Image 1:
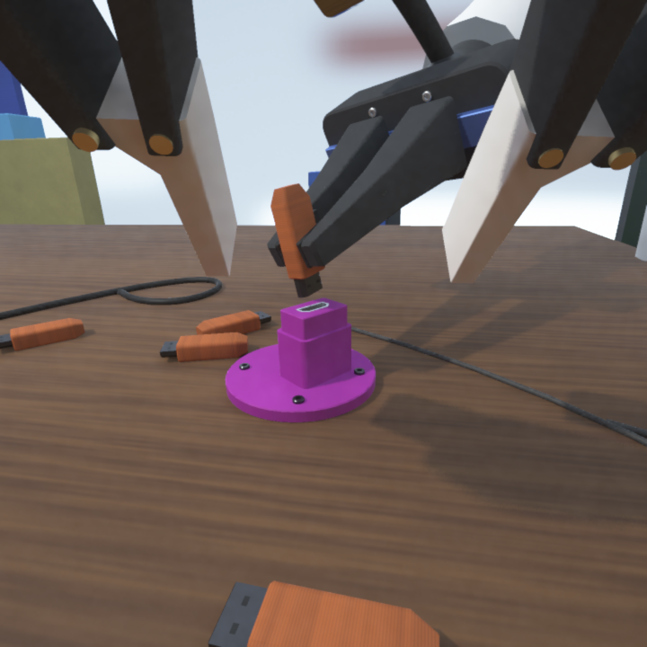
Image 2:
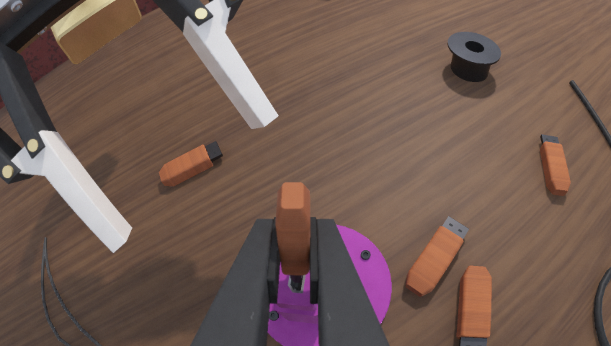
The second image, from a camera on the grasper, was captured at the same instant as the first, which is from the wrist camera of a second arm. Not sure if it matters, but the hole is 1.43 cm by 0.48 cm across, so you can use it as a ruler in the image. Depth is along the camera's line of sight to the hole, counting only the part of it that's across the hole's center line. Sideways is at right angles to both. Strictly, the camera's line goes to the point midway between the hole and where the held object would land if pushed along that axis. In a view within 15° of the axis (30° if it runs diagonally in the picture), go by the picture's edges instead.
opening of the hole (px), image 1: x=314, y=307
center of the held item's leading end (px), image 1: x=312, y=292
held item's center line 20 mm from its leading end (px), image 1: x=301, y=249
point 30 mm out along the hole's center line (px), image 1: x=312, y=241
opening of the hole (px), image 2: x=297, y=274
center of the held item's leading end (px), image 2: x=296, y=267
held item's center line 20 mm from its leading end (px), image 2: x=294, y=242
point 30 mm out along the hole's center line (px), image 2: x=284, y=248
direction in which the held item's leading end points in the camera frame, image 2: [0.00, 0.68, 0.73]
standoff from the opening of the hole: 7.2 mm
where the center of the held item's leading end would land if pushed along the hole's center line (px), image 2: x=298, y=273
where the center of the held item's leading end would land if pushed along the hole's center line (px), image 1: x=312, y=307
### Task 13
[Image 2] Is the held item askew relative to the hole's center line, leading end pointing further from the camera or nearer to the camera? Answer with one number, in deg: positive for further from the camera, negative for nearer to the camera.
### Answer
-4
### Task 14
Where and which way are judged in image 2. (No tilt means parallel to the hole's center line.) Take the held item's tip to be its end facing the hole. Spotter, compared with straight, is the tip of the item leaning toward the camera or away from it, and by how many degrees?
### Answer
Toward the camera, 4°
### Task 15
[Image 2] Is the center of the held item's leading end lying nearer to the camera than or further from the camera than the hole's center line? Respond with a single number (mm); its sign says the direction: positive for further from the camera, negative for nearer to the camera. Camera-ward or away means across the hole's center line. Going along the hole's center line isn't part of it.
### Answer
0.3
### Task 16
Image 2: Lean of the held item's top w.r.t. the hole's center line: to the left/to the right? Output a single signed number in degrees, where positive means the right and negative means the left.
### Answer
11
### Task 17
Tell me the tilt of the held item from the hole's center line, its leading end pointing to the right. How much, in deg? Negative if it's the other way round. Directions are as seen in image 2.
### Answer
-11
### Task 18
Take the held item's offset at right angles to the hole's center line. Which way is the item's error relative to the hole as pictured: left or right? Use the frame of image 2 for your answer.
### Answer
Right
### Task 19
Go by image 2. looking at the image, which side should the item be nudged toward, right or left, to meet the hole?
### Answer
left
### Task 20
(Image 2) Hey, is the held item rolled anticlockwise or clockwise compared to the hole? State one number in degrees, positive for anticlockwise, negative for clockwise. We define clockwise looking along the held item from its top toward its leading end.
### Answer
9
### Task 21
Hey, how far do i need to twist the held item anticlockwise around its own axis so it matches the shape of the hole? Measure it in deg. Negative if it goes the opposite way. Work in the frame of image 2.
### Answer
-9
